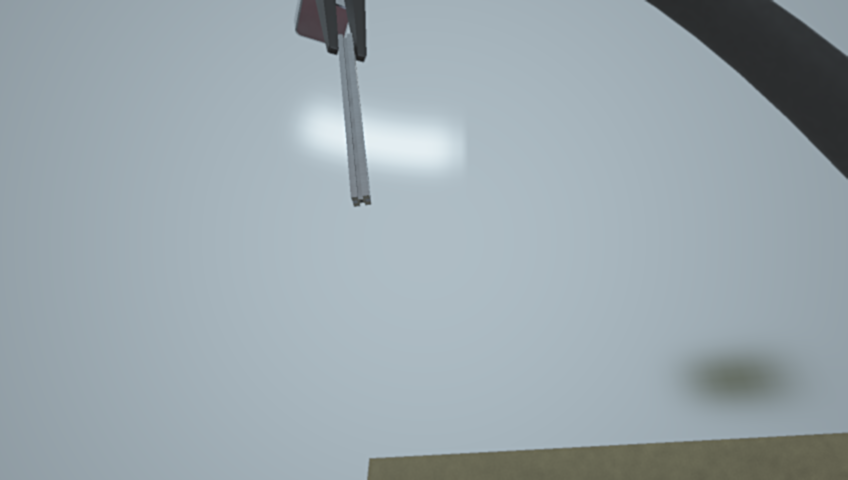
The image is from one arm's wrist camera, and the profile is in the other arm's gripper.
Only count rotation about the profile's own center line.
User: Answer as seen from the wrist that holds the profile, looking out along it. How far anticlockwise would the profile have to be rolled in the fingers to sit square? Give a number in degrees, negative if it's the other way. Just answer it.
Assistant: 26
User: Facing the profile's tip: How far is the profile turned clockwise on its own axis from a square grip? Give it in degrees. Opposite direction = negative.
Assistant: -26
